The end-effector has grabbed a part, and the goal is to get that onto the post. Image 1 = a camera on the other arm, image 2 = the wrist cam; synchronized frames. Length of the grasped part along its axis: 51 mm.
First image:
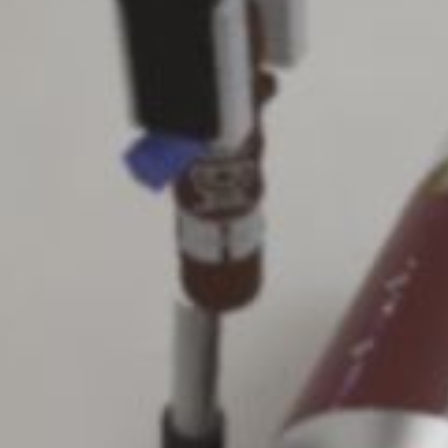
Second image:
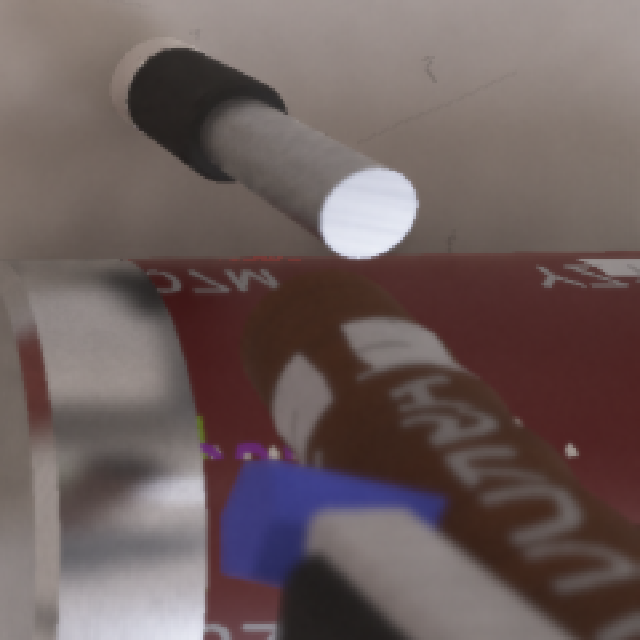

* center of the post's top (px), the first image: (198, 289)
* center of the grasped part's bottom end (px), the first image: (221, 282)
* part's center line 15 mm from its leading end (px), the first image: (218, 214)
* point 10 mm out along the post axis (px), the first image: (200, 243)
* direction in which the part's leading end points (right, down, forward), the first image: [0.10, 0.68, 0.72]
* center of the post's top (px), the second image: (368, 214)
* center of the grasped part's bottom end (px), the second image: (318, 339)
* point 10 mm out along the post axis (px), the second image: (424, 248)
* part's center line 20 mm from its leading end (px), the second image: (403, 446)
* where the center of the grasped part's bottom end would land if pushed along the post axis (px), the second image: (264, 291)
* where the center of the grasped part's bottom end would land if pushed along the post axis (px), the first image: (218, 336)
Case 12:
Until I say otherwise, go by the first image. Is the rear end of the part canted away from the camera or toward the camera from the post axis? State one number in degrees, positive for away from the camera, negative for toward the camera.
-6
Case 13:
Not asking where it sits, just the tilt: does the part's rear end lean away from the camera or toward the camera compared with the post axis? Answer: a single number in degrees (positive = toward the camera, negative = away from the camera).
6
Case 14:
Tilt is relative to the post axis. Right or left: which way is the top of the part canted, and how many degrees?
Left, 3 degrees
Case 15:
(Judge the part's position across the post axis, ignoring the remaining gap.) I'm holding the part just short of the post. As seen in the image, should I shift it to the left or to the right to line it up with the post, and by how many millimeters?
To the left, 3 mm
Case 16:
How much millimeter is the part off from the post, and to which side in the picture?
3 mm to the right
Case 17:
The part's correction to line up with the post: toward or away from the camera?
Away
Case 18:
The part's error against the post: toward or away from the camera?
Toward
